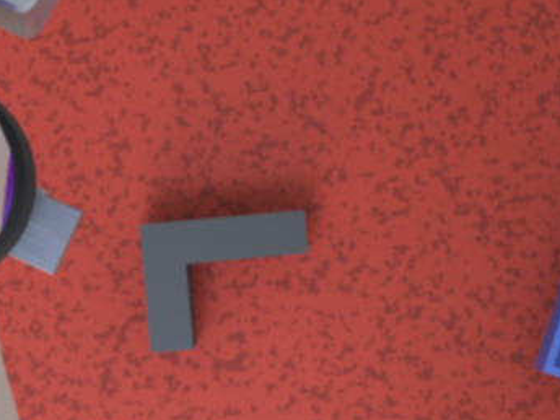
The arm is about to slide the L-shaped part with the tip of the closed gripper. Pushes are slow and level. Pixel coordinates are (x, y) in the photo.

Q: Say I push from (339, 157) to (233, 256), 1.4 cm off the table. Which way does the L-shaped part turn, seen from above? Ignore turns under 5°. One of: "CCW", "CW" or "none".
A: CW
